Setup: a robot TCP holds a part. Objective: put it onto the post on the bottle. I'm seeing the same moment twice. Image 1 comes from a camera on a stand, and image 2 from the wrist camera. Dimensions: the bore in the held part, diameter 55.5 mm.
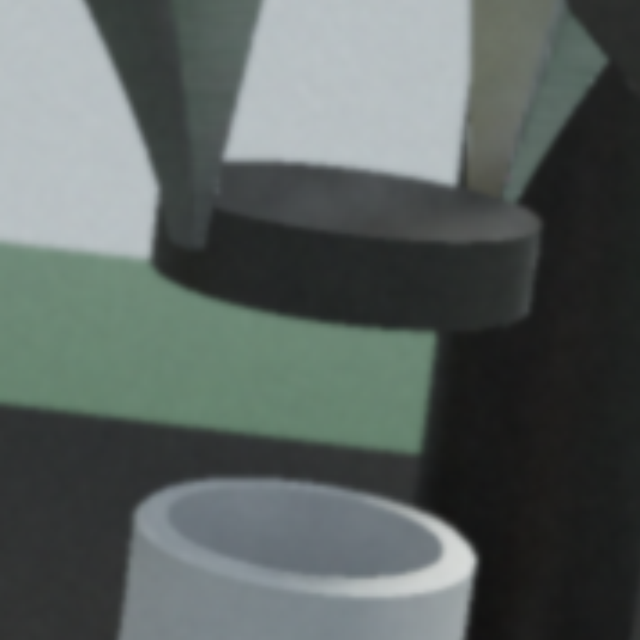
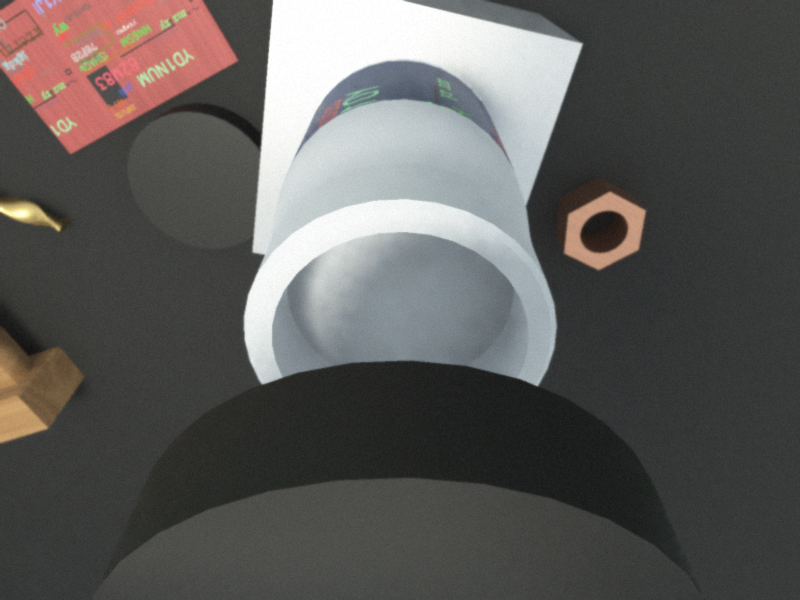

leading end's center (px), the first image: (337, 283)
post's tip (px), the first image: (304, 529)
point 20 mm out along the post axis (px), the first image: (320, 411)
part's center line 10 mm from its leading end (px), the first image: (346, 221)
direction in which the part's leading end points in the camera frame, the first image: [-0.11, 0.97, 0.24]
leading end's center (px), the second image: (399, 558)
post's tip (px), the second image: (400, 347)
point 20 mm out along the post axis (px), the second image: (399, 429)
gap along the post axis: 41 mm
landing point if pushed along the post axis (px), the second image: (400, 347)
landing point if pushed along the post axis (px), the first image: (304, 529)
